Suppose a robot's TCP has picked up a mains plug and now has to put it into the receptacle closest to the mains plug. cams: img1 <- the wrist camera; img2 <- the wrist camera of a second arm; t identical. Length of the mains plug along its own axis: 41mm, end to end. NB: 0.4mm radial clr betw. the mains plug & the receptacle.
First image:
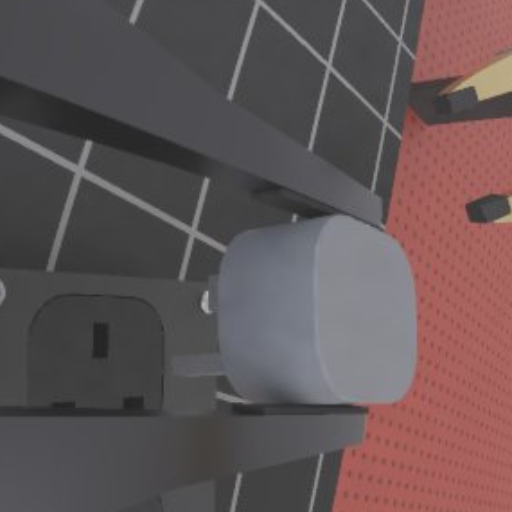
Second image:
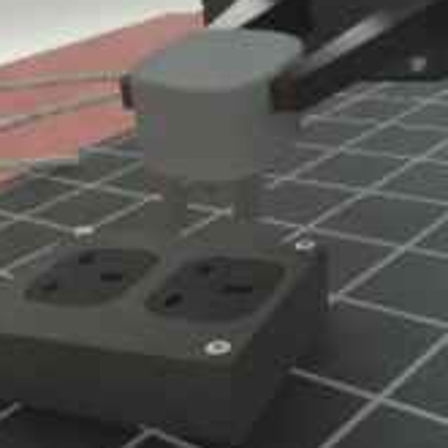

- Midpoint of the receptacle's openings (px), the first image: x=100, y=370
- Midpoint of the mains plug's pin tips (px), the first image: x=212, y=327
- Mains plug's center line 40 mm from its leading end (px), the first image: x=368, y=313
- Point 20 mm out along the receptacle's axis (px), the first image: x=152, y=377
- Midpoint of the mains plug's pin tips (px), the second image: x=225, y=211
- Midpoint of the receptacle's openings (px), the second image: x=215, y=287
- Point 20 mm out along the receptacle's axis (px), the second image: x=207, y=226
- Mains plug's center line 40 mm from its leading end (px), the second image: x=217, y=61
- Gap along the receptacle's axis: 29 mm
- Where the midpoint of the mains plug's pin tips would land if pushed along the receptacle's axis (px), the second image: x=236, y=305
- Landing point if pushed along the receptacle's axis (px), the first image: x=132, y=323
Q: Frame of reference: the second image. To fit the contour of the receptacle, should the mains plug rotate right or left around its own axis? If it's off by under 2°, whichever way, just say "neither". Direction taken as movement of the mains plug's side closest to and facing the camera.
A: Right
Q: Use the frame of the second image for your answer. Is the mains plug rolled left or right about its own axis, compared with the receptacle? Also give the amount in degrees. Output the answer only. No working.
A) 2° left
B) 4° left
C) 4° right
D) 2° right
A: B
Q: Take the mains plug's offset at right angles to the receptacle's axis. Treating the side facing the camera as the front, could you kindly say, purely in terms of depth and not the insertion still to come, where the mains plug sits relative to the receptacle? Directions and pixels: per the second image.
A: In front of it
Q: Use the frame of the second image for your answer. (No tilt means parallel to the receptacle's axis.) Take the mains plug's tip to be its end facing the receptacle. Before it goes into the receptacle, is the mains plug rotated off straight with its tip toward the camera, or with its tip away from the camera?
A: It's rotated with its tip away from the camera.
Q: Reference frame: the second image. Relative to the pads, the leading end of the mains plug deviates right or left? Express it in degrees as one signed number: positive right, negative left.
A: -6
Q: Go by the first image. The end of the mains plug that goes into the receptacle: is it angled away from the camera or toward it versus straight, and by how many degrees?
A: Toward the camera, 4°
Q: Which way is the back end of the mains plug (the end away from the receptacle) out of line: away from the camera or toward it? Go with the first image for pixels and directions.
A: Away from the camera
